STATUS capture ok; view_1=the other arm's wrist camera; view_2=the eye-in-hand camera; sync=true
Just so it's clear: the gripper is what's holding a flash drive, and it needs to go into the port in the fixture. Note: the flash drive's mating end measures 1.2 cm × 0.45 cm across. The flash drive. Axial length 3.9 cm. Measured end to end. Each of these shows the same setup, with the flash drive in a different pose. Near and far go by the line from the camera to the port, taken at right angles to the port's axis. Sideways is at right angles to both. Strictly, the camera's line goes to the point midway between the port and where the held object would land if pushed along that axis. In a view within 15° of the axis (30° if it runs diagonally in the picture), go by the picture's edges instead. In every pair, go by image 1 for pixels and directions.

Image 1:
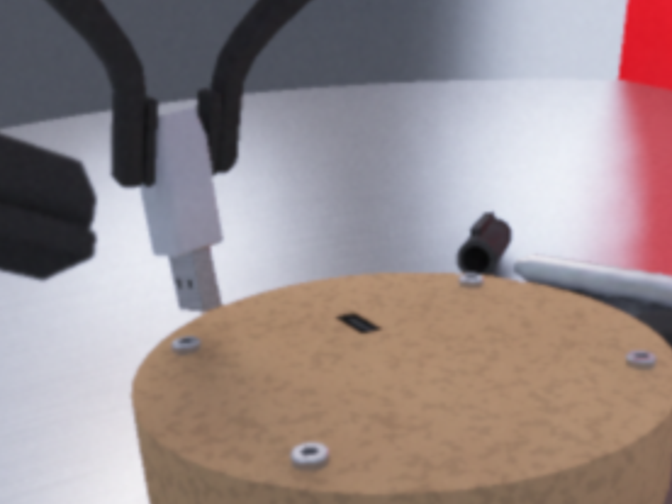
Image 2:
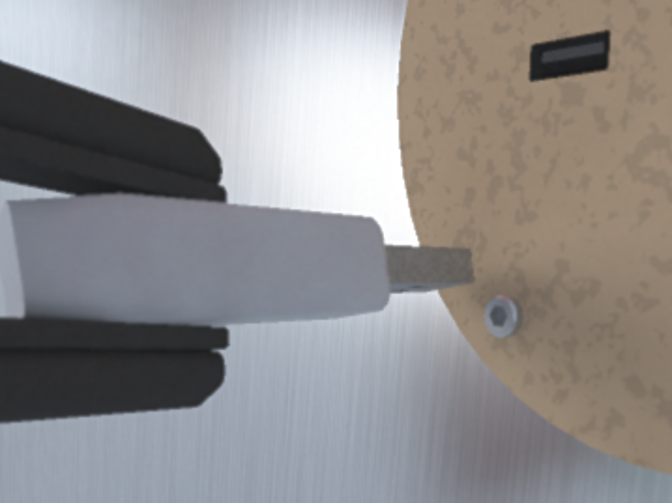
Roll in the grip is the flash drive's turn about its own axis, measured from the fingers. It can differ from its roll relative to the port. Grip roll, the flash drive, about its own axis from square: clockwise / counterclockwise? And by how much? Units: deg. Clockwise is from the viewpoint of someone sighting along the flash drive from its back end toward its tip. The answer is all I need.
0 deg

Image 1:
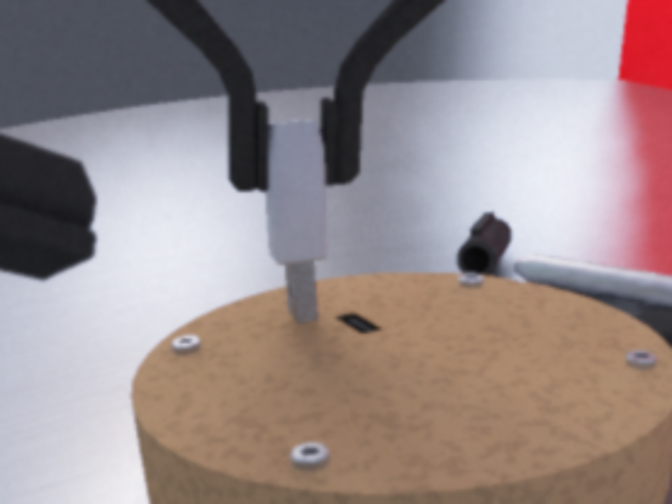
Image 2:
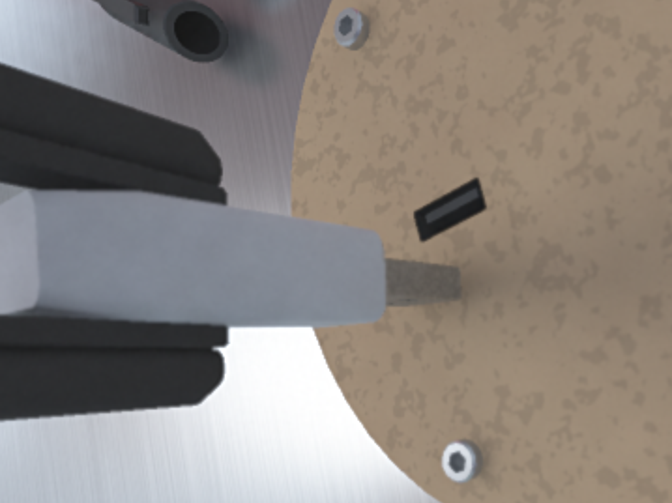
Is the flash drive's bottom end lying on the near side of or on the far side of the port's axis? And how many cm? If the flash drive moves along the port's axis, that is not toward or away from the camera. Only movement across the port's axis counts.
0.06 cm to the near side
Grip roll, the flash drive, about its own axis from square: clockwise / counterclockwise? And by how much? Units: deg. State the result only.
0 deg
